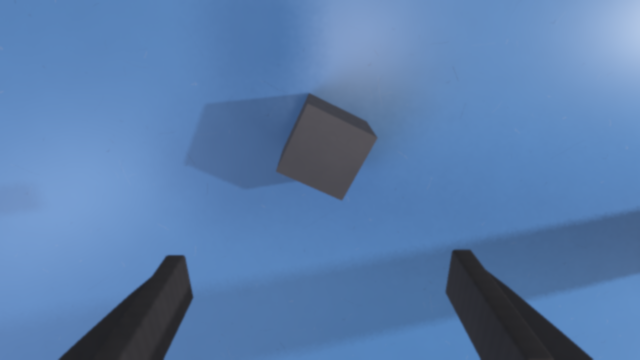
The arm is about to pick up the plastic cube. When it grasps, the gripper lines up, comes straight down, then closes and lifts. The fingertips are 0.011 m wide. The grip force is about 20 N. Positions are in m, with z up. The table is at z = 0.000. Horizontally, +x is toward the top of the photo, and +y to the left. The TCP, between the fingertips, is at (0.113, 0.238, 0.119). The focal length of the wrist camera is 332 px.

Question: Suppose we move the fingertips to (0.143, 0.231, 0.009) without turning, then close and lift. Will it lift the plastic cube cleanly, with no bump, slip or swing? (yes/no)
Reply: no

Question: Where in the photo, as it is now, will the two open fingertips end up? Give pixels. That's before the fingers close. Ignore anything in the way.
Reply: (264, 100) and (392, 98)
